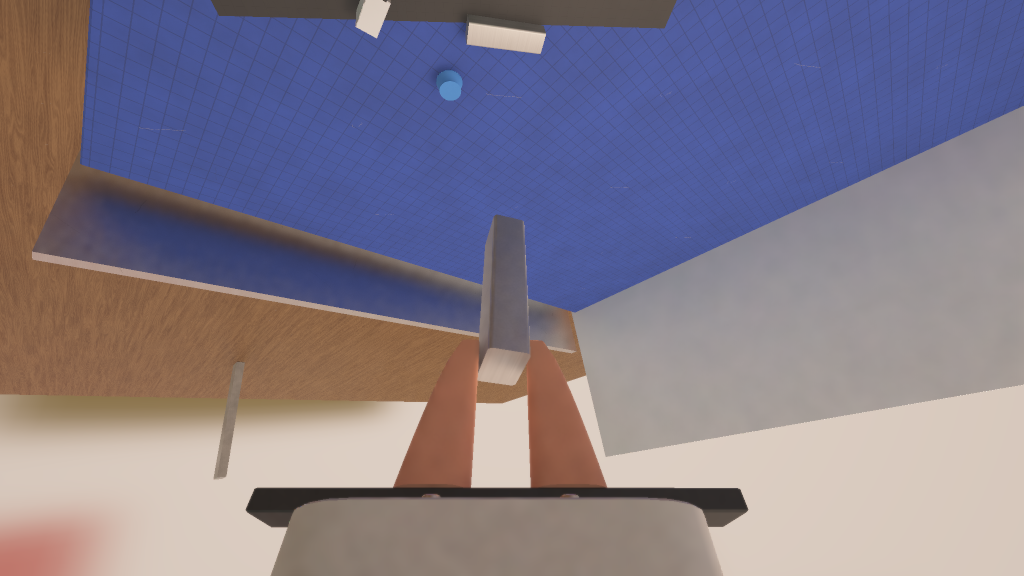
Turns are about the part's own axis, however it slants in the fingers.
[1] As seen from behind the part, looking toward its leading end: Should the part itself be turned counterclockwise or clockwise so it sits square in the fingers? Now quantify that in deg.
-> 14 degrees counterclockwise

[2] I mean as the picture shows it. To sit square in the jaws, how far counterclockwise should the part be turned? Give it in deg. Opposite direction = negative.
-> 14

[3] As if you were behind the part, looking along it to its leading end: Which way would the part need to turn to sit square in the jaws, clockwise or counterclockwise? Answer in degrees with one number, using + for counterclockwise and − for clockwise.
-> 14
